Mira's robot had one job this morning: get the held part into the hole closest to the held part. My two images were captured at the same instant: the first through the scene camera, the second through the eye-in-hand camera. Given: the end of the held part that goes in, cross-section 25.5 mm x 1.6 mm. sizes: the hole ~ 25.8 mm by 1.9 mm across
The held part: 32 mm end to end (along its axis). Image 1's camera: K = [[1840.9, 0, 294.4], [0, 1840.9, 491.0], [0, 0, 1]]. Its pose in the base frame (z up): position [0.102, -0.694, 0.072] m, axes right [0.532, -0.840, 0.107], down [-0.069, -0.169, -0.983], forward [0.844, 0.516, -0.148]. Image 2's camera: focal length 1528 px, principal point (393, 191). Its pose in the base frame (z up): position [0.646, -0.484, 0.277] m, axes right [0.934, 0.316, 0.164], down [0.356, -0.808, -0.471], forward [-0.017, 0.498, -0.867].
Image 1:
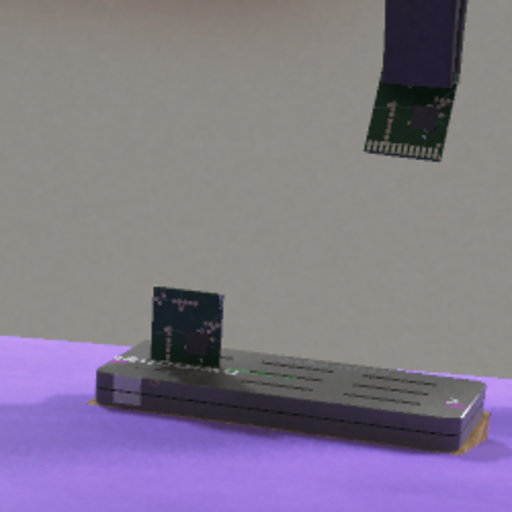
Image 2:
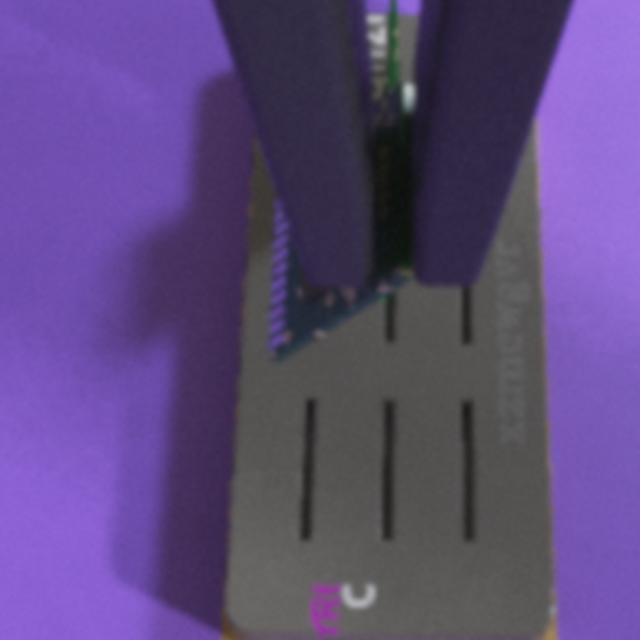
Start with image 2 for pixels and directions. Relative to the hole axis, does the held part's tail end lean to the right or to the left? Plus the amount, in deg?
Right, 31 degrees
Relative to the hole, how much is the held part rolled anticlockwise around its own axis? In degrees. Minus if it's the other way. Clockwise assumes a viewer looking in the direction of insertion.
1
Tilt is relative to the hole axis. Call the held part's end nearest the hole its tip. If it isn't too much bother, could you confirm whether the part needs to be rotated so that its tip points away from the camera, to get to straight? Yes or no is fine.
No
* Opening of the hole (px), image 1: (382, 399)
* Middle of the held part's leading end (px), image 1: (402, 156)
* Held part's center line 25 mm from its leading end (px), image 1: (417, 87)
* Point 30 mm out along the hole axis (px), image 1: (389, 312)
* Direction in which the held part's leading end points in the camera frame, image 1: [-0.21, 0.95, -0.23]
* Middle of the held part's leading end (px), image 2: (277, 271)
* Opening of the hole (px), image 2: (307, 468)
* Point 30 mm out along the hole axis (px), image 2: (297, 408)
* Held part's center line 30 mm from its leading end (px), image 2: (398, 184)
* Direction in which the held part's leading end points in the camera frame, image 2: [-0.53, 0.38, 0.76]
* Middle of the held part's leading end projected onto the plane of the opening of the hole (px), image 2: (307, 468)
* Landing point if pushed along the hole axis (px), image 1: (382, 399)
